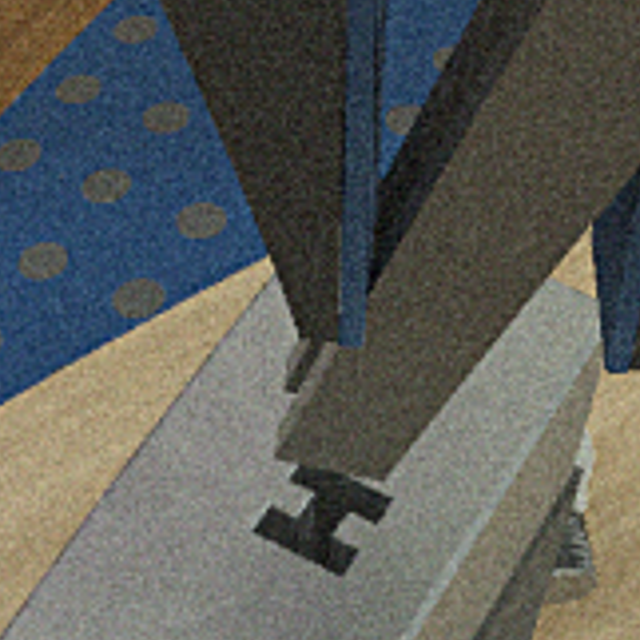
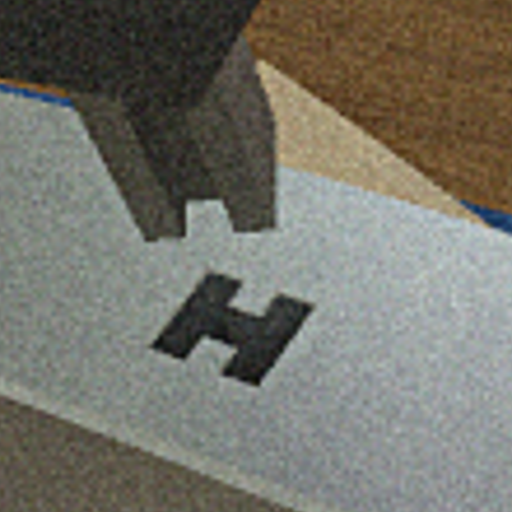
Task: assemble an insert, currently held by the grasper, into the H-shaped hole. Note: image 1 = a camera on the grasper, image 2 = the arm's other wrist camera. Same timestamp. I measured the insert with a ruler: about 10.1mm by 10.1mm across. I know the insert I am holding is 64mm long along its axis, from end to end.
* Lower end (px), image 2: (212, 182)
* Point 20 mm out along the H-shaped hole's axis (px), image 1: (320, 402)
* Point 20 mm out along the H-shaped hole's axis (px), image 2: (204, 137)
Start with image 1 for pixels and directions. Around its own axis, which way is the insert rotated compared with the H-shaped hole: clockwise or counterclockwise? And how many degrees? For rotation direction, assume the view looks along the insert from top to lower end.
Counterclockwise, 25°
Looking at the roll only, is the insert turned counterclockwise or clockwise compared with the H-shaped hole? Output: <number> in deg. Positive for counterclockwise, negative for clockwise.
25
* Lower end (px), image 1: (333, 422)
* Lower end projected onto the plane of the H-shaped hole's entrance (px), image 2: (234, 334)
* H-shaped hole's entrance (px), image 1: (323, 513)
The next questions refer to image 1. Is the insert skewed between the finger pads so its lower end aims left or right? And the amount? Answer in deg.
Left, 16°
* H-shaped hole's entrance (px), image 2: (232, 324)
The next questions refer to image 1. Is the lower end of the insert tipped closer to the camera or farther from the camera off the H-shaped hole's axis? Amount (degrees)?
Farther, 8°
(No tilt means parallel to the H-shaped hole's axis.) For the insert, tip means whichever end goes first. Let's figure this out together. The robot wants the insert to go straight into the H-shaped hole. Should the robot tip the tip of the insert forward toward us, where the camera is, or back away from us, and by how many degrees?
Forward toward us, 8 degrees.
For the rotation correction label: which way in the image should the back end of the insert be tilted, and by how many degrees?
Left, 16°
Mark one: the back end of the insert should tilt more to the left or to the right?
left
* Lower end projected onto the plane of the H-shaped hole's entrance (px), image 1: (334, 512)
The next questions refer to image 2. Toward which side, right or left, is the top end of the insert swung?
left
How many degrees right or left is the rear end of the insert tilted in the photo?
9° left.
